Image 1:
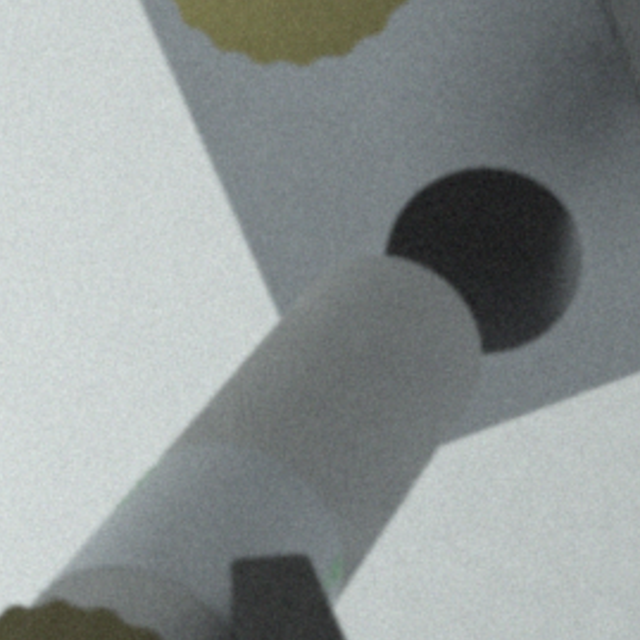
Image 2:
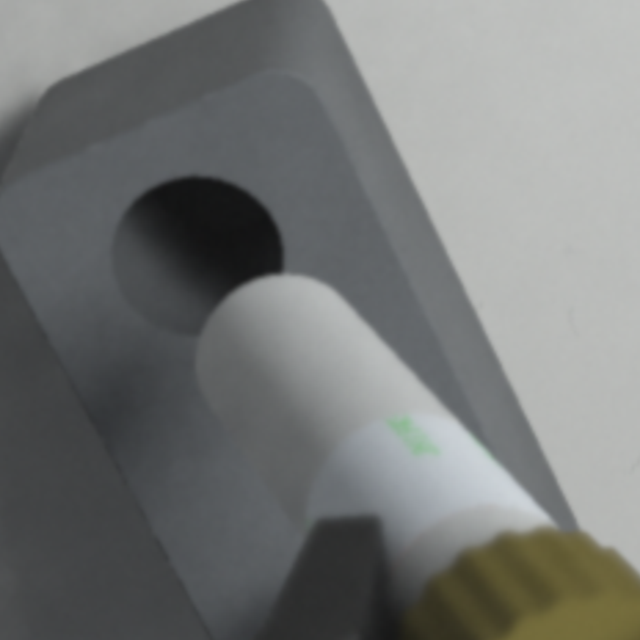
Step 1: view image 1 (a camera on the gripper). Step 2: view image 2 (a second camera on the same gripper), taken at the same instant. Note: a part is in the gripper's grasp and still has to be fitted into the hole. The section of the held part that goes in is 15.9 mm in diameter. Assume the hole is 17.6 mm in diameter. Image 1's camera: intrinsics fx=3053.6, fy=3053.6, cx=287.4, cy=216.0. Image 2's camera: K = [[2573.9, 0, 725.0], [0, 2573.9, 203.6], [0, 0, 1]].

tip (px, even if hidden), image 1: (388, 344)
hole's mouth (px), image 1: (483, 261)
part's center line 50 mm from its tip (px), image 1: (184, 612)
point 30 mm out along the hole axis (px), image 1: (501, 387)
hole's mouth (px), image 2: (198, 257)
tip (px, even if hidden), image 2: (277, 352)
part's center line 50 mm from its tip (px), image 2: (440, 553)
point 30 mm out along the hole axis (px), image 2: (177, 360)
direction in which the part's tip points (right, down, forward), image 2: [-0.41, -0.26, 0.88]
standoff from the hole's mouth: 25 mm
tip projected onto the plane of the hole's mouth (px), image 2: (285, 267)
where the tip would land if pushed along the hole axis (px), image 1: (384, 244)
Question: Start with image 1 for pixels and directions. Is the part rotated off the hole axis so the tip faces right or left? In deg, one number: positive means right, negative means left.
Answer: +17
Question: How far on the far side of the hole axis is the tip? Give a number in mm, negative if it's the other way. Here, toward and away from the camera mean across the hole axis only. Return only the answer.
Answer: -2
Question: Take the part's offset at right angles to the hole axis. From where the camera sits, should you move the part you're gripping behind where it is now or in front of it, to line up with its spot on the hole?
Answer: Behind
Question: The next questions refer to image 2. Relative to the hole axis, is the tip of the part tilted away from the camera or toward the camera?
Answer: away
